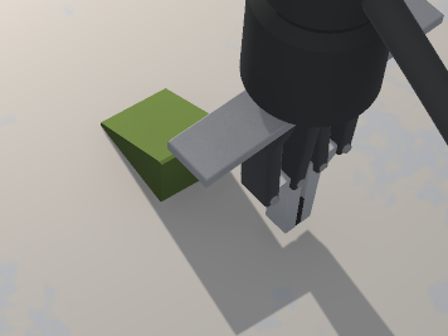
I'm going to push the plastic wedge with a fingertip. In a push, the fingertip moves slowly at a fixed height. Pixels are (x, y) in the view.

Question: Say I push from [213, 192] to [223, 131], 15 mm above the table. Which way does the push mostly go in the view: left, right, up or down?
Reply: up

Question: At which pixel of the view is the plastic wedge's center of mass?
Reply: [172, 143]

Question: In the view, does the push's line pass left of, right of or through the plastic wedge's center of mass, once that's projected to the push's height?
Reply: Right of it

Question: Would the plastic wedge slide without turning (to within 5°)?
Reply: No
